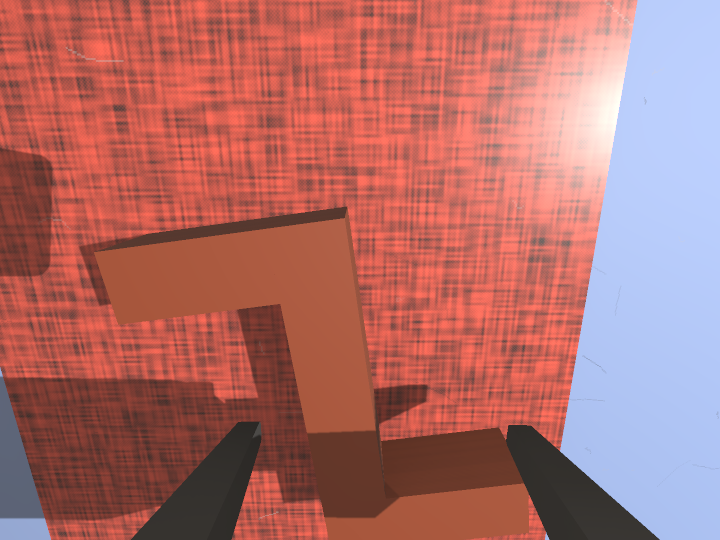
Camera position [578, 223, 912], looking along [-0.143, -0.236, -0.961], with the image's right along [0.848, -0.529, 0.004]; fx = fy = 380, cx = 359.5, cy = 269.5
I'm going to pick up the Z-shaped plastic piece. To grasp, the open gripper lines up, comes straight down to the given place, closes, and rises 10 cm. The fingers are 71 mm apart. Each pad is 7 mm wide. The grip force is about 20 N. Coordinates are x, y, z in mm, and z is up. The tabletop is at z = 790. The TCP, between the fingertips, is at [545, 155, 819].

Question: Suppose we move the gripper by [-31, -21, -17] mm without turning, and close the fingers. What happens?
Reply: A finger hits the Z-shaped plastic piece on the way in.
